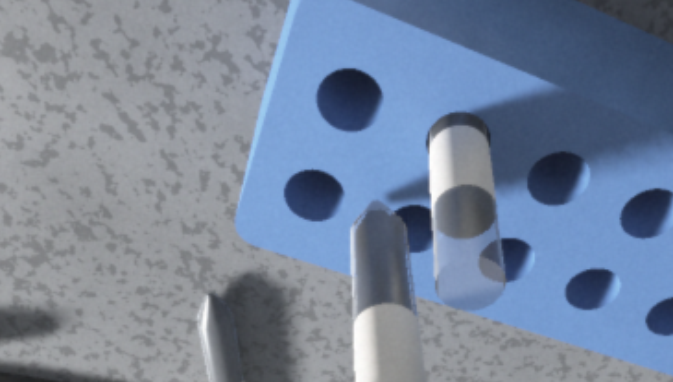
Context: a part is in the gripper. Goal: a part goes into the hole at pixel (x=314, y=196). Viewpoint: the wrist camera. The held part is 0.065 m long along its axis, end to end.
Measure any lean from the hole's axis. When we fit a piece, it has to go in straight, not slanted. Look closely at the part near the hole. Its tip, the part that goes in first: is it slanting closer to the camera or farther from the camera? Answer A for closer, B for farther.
B
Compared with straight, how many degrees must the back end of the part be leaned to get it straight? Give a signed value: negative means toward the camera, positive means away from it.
+3°
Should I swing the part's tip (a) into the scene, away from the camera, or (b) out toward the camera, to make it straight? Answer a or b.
b
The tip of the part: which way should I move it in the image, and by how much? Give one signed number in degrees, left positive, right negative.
-4°
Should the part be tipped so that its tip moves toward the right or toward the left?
Its tip should move toward the right.
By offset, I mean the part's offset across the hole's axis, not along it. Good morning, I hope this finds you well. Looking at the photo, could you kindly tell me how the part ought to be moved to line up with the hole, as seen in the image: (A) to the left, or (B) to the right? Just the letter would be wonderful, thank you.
A
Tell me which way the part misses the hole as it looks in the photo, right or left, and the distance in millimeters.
Right, 11 millimeters
